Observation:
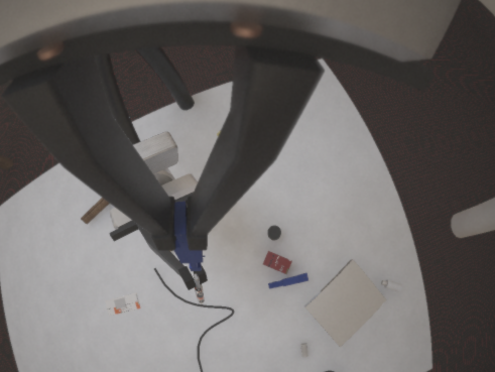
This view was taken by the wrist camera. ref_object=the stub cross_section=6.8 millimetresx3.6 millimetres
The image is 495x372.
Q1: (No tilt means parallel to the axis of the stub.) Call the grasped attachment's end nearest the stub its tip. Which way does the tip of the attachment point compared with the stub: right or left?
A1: Right
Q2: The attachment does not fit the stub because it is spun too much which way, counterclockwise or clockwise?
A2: clockwise
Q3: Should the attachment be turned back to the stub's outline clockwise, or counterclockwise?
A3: counterclockwise
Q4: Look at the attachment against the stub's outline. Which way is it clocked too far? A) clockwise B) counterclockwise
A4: A
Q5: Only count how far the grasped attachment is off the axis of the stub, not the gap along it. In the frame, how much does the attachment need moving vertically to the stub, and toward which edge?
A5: 3.5 mm, toward the bottom edge
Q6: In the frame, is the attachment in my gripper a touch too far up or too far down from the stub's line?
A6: up
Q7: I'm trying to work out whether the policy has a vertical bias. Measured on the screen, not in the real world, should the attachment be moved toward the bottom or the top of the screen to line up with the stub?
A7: Bottom
